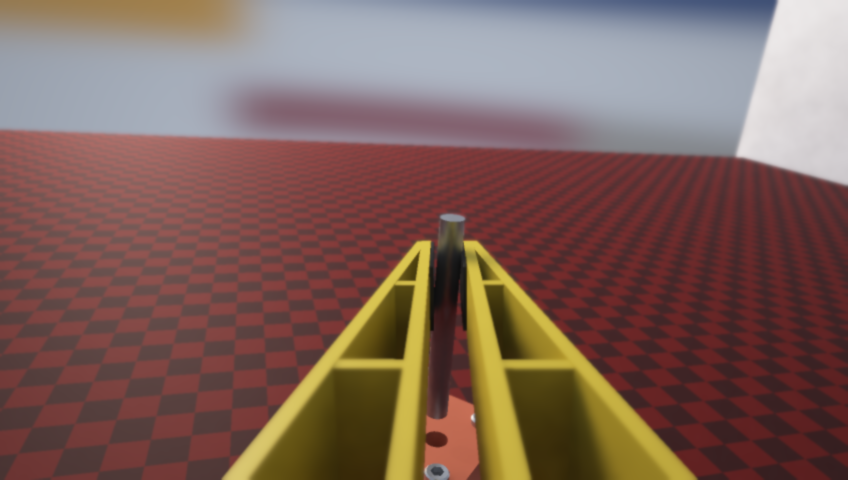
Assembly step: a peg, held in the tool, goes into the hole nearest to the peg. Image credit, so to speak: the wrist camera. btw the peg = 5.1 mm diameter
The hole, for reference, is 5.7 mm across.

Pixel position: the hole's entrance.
(436, 439)
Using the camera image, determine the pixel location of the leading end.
(436, 412)
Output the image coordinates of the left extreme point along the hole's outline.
(424, 437)
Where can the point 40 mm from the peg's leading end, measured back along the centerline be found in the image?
(450, 247)
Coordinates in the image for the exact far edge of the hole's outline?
(436, 431)
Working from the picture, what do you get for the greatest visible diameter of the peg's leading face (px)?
22 px
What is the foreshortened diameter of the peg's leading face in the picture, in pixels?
14 px
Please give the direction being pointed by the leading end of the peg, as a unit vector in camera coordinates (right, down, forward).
[-0.06, 0.94, 0.33]
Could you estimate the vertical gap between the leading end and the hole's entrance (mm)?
8.3 mm
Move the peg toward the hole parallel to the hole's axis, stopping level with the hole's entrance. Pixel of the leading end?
(433, 442)
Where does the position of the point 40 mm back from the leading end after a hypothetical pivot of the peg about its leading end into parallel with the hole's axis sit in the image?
(455, 247)
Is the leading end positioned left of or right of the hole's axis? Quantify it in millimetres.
Left, 0.6 mm
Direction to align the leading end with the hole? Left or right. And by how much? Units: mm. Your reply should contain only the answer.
Right, 0.6 mm
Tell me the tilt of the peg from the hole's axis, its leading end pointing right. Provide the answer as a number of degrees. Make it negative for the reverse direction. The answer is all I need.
+1
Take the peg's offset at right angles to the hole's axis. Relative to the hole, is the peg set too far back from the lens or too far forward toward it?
Too far forward toward the lens, 1.3 mm.
